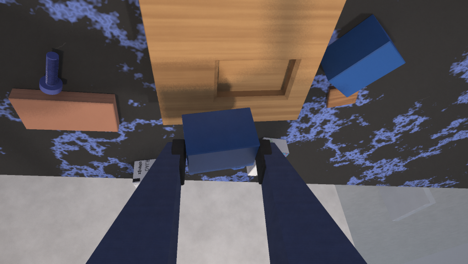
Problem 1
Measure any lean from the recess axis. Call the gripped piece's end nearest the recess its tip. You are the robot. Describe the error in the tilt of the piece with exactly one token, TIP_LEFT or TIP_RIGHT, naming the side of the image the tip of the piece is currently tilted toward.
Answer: TIP_LEFT
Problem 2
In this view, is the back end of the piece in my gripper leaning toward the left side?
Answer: No
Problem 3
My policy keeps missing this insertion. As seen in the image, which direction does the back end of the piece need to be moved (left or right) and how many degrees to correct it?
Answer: Left, 5 degrees
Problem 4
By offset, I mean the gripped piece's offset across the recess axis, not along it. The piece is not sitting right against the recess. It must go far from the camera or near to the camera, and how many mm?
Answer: Near to the camera, by 9 mm.
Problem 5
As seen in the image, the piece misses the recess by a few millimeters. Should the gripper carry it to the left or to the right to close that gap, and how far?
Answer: To the right, 25 mm
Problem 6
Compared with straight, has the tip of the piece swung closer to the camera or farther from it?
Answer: closer
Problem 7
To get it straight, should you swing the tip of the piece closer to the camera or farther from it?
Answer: farther
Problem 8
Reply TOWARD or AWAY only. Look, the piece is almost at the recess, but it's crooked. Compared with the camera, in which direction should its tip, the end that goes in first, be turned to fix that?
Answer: AWAY
